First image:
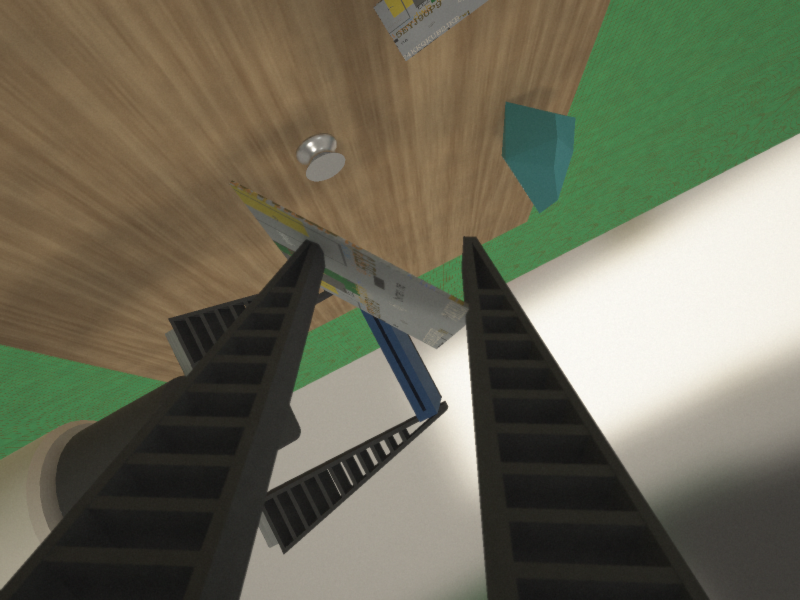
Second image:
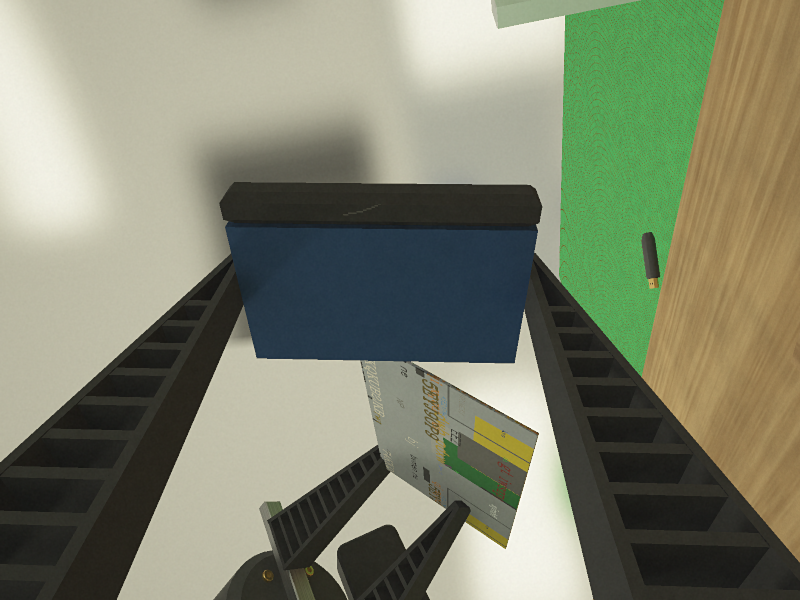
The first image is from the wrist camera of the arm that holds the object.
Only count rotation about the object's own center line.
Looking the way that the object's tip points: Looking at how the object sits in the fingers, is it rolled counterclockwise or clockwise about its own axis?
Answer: clockwise
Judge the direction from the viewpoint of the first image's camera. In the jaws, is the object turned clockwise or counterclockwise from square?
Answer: clockwise
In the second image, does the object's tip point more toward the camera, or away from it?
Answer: toward
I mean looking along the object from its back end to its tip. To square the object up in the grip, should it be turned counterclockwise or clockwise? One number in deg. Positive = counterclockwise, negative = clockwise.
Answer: +27
